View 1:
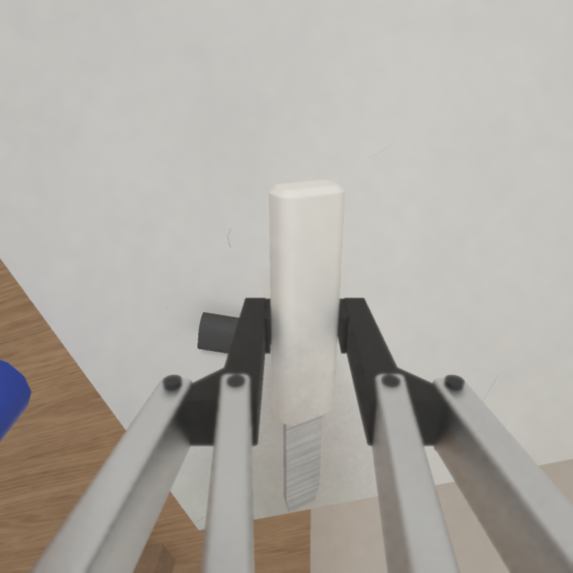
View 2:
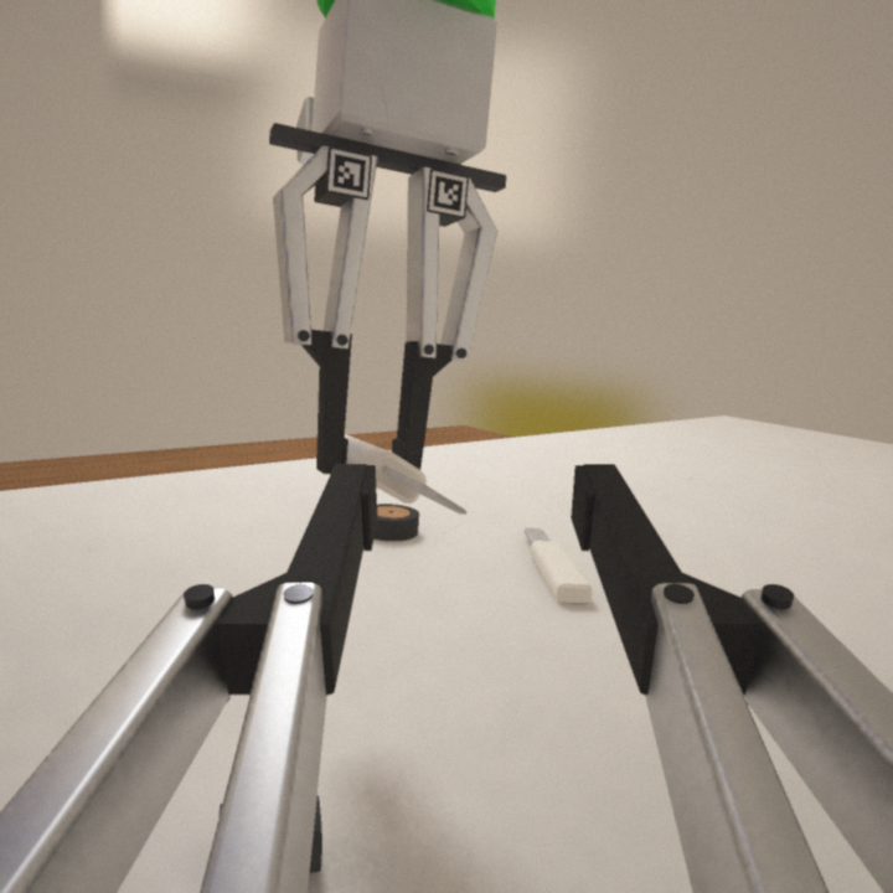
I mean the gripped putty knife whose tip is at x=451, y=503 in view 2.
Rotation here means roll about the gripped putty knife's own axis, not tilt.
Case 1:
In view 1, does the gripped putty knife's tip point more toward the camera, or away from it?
away

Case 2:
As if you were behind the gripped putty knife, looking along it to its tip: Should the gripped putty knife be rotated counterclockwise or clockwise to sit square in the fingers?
clockwise
